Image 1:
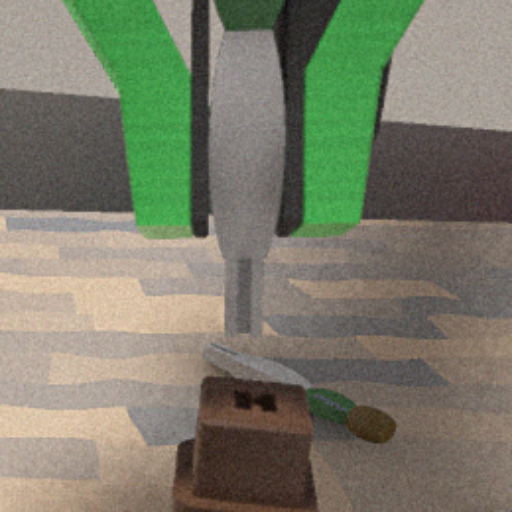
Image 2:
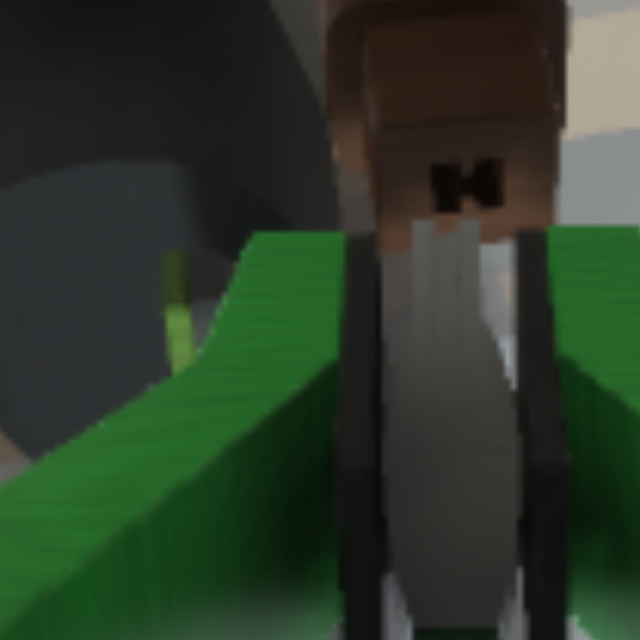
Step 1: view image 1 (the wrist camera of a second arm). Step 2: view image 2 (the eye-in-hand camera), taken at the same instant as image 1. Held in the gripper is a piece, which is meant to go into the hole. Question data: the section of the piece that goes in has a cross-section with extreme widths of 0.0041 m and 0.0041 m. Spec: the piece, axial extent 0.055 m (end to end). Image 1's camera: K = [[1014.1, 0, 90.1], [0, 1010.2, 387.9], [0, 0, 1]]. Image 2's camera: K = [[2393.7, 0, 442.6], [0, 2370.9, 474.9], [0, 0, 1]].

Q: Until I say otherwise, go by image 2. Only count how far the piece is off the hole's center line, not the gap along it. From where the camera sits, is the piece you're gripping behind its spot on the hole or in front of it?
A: In front
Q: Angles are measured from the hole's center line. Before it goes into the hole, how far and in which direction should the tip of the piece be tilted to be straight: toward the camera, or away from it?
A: 5° toward the camera
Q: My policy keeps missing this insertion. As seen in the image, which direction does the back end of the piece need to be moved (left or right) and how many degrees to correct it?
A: Right, 6 degrees
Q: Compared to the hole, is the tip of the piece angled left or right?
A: Right.
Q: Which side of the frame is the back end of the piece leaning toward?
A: Left
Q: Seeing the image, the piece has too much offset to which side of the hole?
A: The left
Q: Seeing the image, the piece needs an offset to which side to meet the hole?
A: The right
